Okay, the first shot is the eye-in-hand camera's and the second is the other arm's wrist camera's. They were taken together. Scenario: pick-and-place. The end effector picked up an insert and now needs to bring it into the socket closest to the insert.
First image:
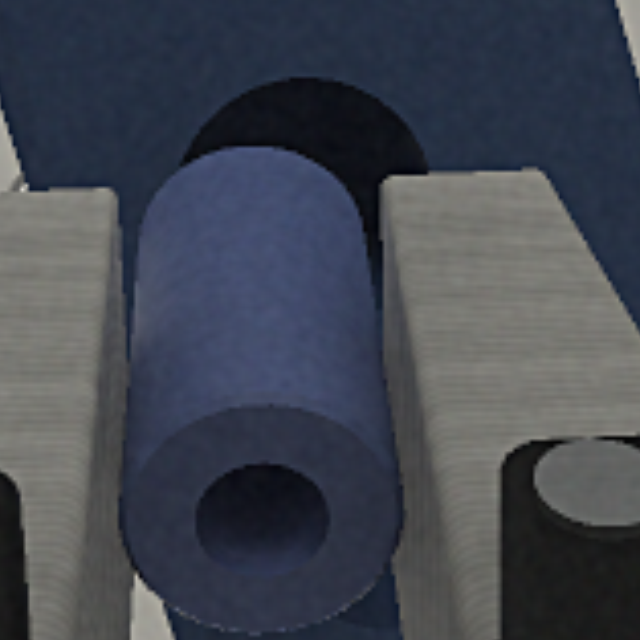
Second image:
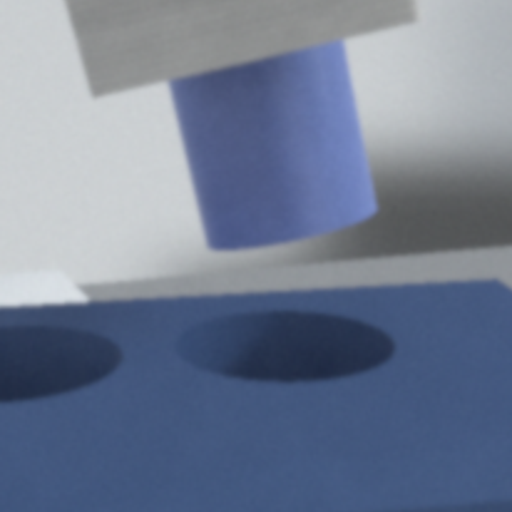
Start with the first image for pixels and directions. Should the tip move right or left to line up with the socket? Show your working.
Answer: Tip at [251, 247], socket at [304, 207]
Gap along the axis ≈ 7.9 mm
Pushed straight in, it lands at [244, 206]
Its miss has a component of 58.2 px left
Scale that way ≈ 16.26 px/mm
Offset = 58.2 / 16.26 = 3.6 mm
Final answer: Right
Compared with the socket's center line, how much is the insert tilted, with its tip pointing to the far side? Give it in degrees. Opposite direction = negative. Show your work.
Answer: If it were straight, the insert would be seen about 18° from end-on
It's seen about 31° from end-on
Its rear end leans 31 - 18 = 13° to the far side, so its tip points to the near side
Final answer: -13
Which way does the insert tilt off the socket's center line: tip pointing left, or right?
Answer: Right
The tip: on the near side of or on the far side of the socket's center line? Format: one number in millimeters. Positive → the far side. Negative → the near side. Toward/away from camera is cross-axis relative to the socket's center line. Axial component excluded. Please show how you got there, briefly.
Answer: The first image: tip at [251, 247], socket at [304, 207]
The second image: tip at [290, 226], socket at [284, 343]
Let g be the gap along the axis, d the offset away from the first image's camera, and s the offset to the right in the first image
s ≈ -3.6 mm
In the first image it looks 1.3 mm out along the axis: 0.3 g + 0.95 d + 0.05 s = 1.3
In the second image it looks 8.7 mm out along the axis: 0.95 g - 0.05 d - 0.32 s = 8.7
Solving: g = 7.9 mm, d = -0.9 mm
Final answer: -0.9
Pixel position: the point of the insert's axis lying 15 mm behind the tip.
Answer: [258, 409]
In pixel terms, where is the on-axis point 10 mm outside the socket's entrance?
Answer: [320, 260]
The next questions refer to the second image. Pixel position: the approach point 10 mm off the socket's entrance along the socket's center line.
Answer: [285, 209]
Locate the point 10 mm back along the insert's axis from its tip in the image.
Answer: [261, 92]
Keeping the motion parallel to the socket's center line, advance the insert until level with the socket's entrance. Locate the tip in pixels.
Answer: [290, 327]
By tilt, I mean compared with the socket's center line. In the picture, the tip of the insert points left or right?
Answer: right
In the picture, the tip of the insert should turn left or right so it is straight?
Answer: left
